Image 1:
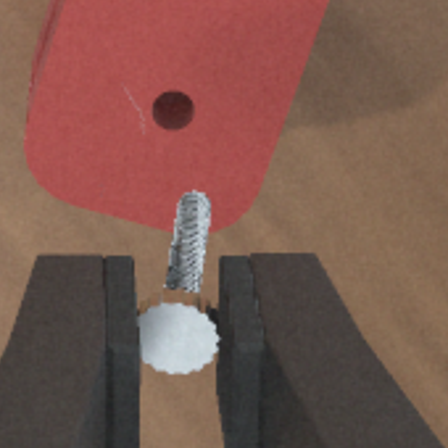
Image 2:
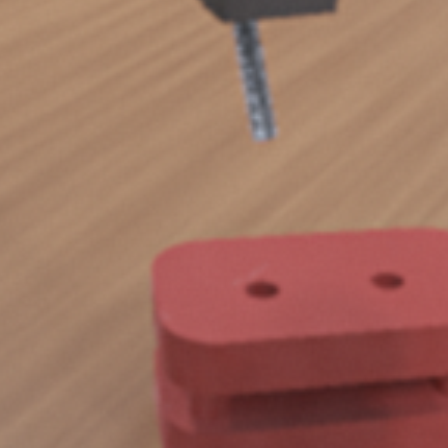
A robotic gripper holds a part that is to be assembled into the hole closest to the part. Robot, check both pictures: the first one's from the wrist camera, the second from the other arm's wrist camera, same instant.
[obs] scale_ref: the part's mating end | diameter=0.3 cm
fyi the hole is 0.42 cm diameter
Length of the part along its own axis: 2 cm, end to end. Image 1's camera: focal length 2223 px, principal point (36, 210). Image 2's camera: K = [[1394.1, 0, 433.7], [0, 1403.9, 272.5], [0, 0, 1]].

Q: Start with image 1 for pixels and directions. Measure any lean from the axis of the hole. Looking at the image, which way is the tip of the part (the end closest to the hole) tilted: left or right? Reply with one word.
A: right
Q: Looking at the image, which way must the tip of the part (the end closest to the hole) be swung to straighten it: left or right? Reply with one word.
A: left
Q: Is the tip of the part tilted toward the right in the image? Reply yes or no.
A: yes
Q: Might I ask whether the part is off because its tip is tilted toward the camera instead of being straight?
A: Yes
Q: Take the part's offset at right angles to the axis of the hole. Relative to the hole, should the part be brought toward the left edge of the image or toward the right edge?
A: It should be brought toward the left edge.
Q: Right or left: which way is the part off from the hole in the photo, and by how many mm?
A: Right, 1 mm
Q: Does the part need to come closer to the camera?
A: Yes.
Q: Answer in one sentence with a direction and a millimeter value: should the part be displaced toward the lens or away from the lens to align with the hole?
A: It should be displaced 1 mm toward the lens.
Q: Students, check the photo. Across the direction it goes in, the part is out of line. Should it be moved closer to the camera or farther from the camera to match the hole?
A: Closer
